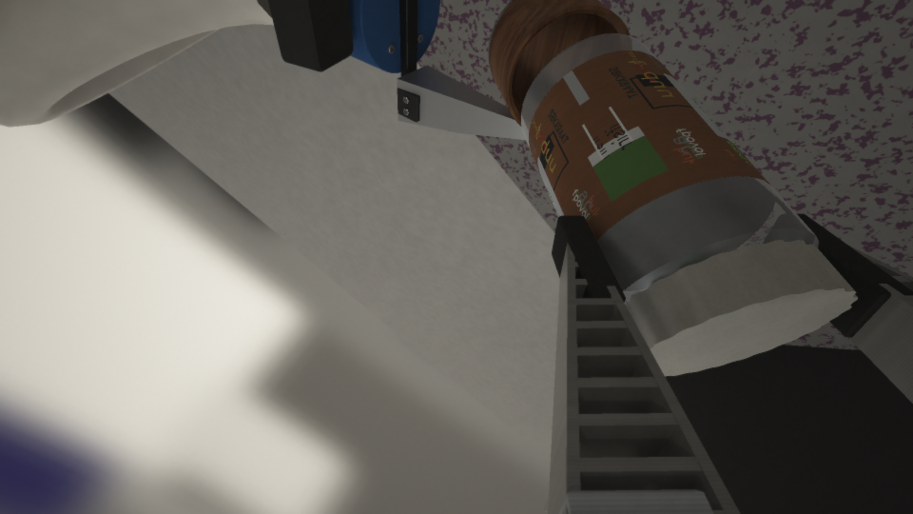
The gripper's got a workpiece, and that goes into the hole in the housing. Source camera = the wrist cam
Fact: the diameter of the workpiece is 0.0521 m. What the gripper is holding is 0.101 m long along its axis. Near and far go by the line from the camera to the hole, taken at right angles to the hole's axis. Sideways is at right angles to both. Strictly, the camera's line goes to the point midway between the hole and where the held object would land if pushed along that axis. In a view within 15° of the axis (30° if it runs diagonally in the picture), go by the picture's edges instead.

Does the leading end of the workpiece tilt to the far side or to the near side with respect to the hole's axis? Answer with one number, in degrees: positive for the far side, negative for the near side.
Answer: -4.3
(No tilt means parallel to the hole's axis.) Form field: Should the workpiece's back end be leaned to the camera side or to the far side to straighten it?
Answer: The back end should be leaned 4.3° to the camera side.
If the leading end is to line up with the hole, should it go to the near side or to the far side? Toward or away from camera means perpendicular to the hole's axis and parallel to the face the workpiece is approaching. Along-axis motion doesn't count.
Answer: Far side
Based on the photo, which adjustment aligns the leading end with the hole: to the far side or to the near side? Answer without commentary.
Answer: Far side
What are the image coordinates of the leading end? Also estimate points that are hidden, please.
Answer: [584, 100]
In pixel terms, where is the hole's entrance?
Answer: [568, 79]
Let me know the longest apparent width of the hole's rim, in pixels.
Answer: 129
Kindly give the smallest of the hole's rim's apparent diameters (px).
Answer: 95
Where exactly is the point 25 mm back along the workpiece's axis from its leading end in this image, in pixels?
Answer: [609, 141]
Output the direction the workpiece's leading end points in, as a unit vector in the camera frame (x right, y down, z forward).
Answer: [-0.17, -0.81, 0.56]
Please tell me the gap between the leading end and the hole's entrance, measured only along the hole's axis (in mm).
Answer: 35.0
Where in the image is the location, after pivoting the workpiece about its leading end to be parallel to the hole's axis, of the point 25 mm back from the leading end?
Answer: [611, 135]
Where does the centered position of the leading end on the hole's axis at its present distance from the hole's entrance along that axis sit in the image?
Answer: [598, 117]
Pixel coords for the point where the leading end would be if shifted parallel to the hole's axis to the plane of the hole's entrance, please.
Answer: [555, 63]
